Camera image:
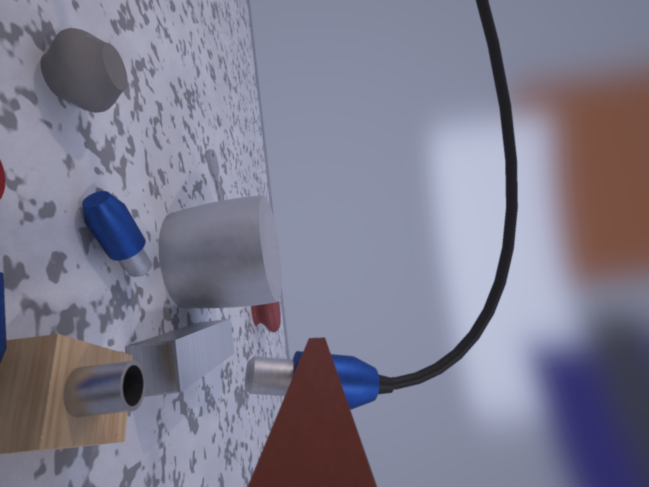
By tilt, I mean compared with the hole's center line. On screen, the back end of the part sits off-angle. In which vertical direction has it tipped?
Down
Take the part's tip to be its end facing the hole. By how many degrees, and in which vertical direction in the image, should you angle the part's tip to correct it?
10.7° down
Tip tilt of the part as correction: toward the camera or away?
As correction, the tip should be tilted 19.7° away from the camera.
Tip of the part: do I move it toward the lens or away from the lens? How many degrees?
Away from the lens, 19.7°
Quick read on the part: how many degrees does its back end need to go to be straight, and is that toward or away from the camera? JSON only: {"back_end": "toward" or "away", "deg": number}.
{"back_end": "toward", "deg": 19.7}
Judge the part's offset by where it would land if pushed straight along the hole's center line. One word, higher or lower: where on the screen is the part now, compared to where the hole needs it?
lower
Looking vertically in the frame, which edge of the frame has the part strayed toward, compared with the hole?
The bottom edge
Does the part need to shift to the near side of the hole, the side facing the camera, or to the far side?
near
